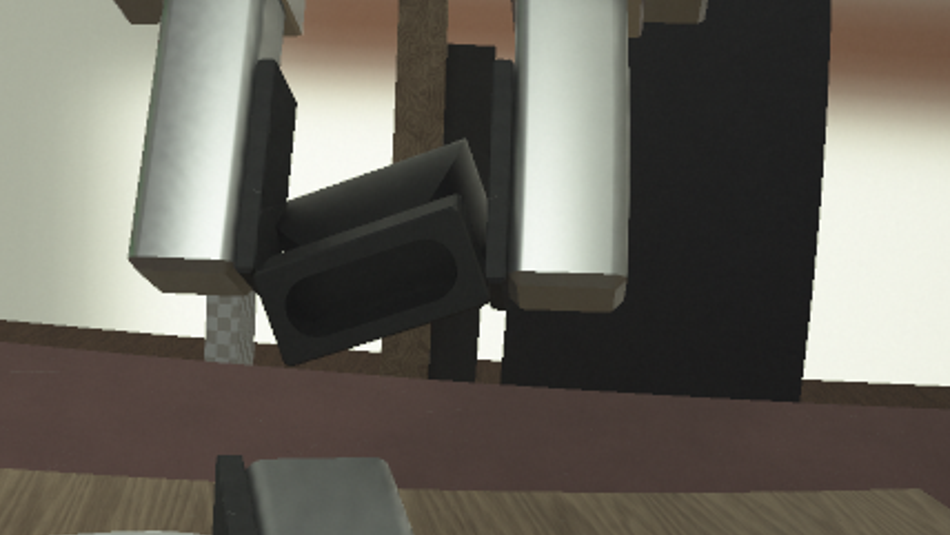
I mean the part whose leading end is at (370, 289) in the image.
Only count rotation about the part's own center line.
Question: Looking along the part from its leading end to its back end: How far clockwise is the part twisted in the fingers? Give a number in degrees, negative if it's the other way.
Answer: -20

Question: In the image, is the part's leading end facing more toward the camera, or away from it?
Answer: toward

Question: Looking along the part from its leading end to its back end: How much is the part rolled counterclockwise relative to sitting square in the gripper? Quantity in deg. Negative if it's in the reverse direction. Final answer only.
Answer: +20
